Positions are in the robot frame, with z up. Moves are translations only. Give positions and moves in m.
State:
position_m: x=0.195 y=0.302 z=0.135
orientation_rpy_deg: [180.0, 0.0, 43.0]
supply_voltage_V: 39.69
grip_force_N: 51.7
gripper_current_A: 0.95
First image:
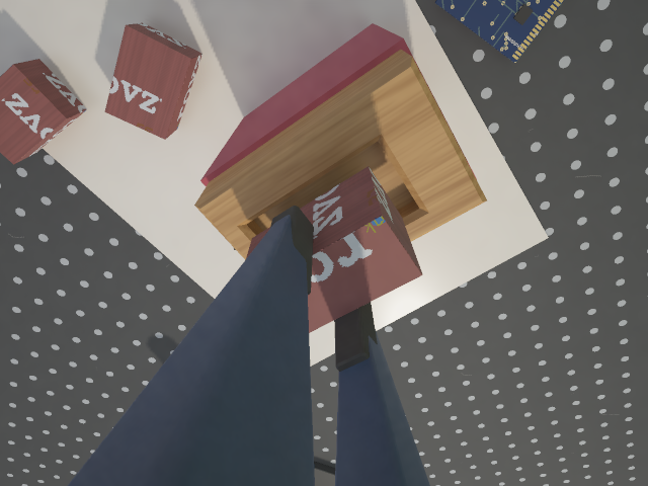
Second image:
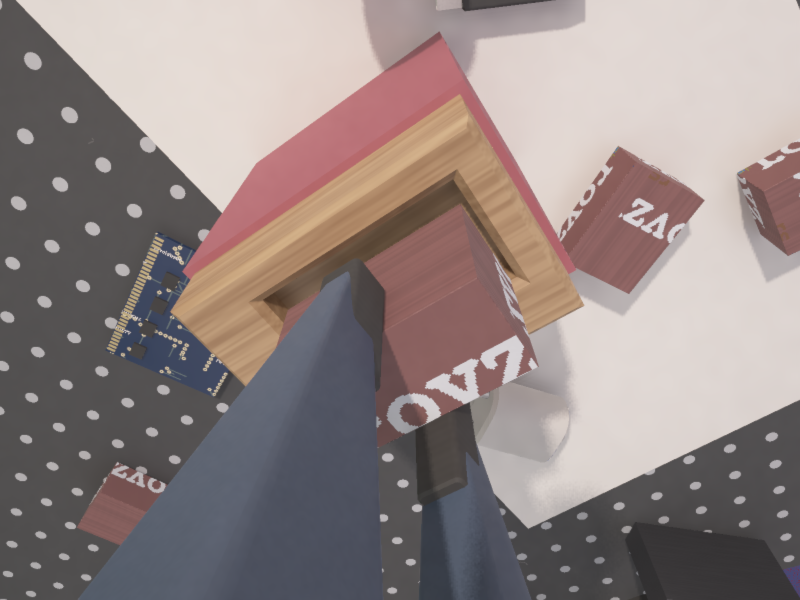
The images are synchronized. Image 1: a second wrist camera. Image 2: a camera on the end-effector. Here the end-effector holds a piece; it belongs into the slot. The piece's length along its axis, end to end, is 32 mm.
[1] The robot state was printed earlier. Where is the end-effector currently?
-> x=0.195 y=0.302 z=0.135

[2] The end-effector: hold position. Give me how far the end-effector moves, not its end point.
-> x=0.000 y=0.000 z=0.000
